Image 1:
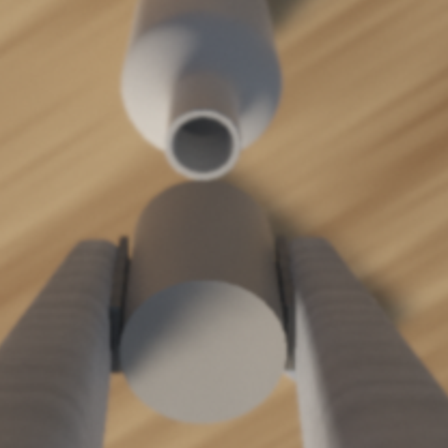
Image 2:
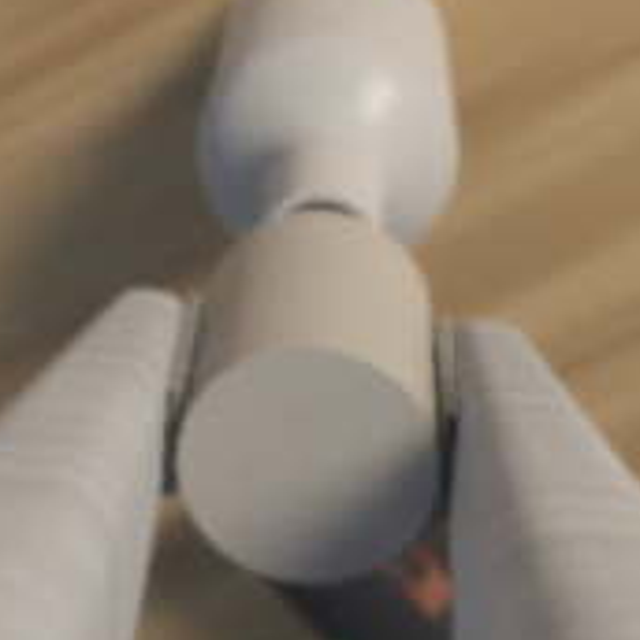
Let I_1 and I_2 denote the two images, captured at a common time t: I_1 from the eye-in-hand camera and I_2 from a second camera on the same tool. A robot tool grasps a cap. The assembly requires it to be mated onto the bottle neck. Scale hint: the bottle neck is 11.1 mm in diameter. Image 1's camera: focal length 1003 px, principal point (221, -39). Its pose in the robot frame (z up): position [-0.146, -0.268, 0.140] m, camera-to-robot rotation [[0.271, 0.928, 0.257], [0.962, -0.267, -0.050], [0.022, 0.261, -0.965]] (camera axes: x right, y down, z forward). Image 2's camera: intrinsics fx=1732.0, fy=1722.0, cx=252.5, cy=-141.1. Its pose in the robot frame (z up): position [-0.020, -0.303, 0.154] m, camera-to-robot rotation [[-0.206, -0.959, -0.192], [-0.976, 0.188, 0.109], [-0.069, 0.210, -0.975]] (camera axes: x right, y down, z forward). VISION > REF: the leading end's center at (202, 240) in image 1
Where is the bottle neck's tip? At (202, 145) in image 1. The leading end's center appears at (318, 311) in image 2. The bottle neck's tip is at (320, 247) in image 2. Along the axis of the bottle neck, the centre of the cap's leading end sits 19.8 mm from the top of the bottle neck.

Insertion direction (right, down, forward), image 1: [-0.02, -0.26, 0.97]
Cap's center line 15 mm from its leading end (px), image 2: (311, 410)
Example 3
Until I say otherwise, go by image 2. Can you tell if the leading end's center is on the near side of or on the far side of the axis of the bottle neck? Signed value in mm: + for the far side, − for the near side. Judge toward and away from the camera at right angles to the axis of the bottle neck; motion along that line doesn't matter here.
-4
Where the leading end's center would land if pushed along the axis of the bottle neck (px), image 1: (202, 168)
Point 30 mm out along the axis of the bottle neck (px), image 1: (203, 258)
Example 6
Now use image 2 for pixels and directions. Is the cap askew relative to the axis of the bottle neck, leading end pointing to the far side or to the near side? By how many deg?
0.0°
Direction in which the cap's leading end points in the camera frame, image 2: [0.07, -0.21, 0.98]
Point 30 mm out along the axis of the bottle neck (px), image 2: (308, 421)
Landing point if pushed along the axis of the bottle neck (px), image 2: (325, 209)
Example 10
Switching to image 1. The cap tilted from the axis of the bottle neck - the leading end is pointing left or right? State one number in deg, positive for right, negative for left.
0.0
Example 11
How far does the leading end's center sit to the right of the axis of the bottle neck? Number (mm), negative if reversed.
0
